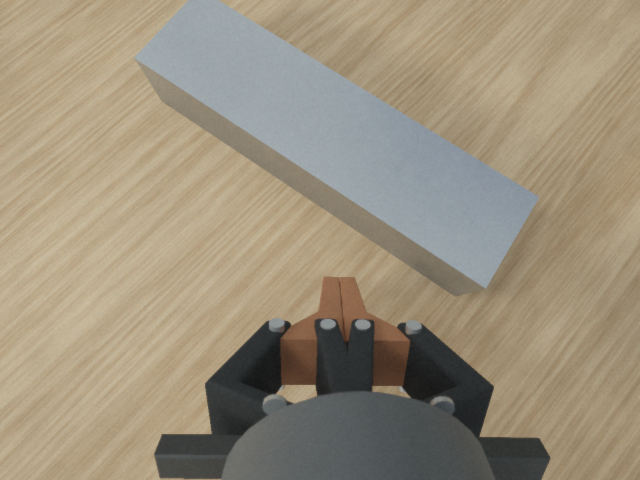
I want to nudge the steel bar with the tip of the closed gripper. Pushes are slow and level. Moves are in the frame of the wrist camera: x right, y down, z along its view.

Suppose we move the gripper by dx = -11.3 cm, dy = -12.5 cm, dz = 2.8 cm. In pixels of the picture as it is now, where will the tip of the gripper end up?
(84, 10)

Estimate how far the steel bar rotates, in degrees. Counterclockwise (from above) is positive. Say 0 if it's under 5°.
0
